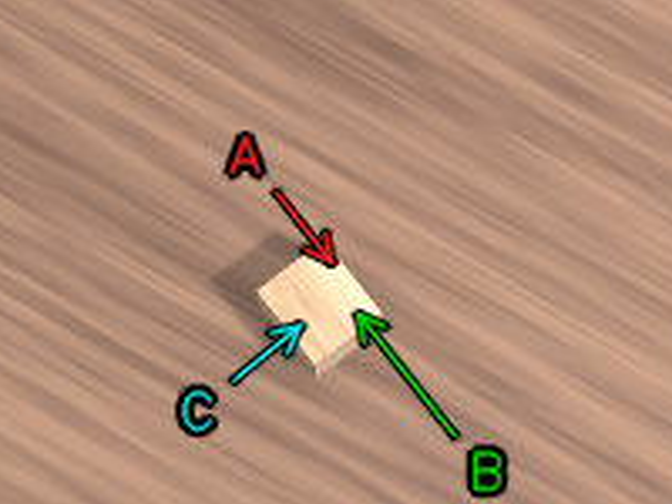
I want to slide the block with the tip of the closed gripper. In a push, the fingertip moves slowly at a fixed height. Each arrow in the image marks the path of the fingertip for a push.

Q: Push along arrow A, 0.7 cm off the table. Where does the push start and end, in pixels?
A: From [276, 192] to [331, 262]

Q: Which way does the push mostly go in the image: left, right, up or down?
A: down

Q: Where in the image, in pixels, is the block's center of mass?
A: [320, 309]

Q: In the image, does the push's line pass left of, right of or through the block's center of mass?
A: Right of it

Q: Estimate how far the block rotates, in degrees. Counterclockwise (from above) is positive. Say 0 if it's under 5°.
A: -23
